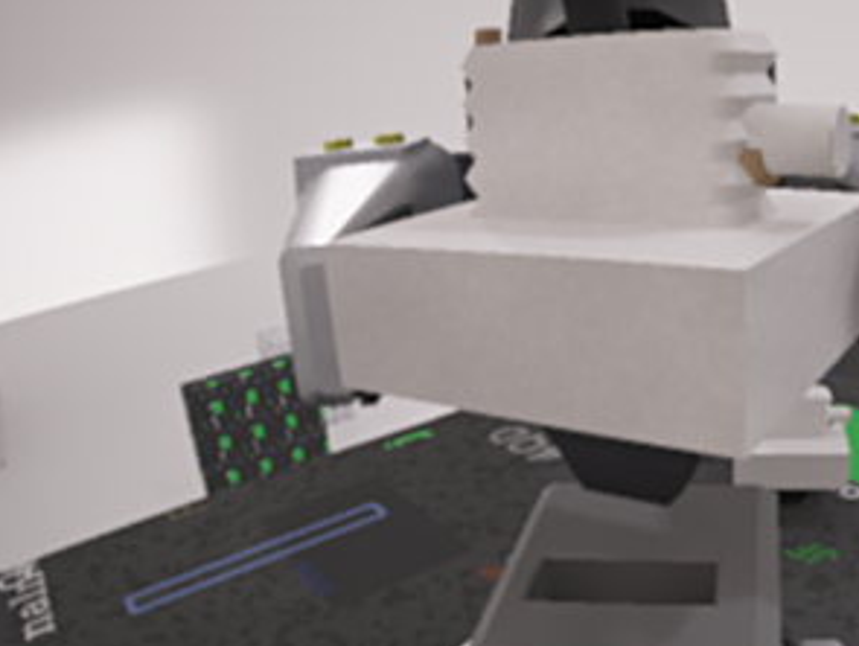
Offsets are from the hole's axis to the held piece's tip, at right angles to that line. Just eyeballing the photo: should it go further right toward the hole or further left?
It should go further left.
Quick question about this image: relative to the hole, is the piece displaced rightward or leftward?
It's displaced rightward.
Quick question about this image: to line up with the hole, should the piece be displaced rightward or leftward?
It should be displaced leftward.
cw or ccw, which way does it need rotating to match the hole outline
ccw
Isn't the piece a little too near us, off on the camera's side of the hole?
No
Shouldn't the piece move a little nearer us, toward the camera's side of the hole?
Yes
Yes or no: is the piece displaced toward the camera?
No
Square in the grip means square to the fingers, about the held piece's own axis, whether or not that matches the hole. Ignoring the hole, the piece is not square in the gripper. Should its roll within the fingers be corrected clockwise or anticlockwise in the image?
Anticlockwise
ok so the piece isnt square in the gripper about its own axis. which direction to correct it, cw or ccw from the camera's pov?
ccw
